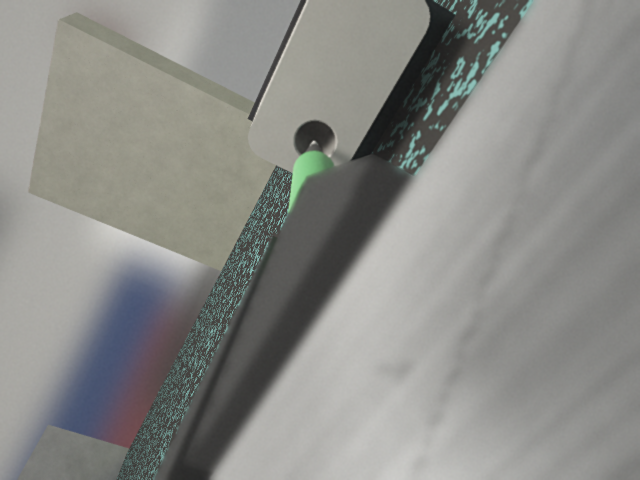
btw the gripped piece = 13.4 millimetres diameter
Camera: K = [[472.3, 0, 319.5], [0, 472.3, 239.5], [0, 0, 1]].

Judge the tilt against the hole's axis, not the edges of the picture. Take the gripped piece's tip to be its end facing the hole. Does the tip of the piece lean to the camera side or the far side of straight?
It leans to the far side, by 2°.
